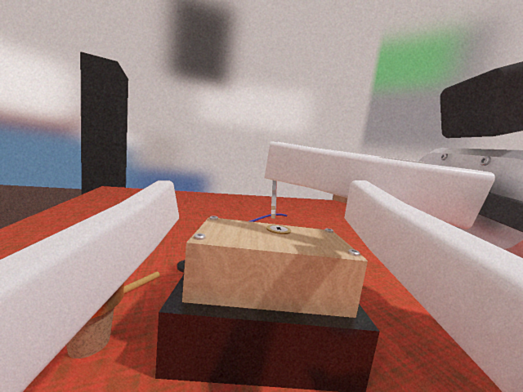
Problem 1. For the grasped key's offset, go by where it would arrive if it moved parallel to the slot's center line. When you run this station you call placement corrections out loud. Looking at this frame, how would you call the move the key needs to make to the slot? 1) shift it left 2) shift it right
2

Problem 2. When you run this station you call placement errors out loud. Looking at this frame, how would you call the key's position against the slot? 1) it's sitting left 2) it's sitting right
1

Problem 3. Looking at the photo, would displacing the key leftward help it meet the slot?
No

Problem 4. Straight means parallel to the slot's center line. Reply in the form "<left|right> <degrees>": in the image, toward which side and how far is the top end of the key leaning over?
left 5

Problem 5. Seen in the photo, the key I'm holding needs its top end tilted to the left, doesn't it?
No

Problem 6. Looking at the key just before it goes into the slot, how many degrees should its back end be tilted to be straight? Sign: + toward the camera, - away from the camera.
+13°
